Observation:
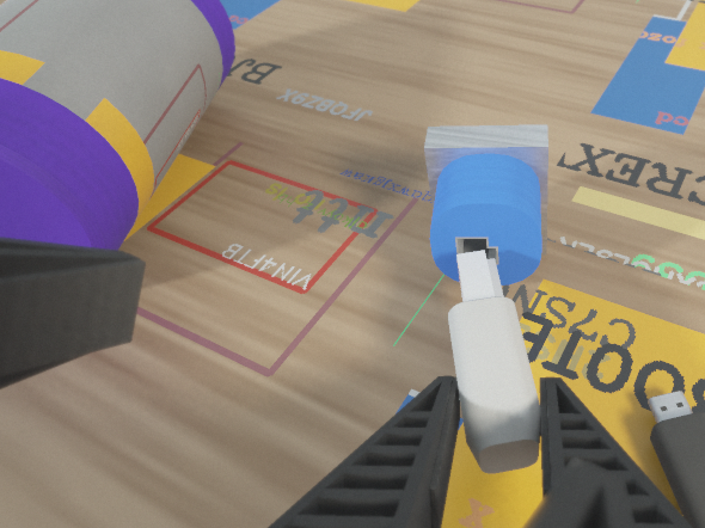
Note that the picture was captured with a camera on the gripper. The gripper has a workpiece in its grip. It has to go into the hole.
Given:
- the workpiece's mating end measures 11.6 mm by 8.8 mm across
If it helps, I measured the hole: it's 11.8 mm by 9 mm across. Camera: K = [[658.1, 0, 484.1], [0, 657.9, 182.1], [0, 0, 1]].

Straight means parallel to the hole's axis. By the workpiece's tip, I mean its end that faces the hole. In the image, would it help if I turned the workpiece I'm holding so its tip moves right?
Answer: Yes
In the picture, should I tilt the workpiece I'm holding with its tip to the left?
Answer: No
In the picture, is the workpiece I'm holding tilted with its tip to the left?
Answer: Yes
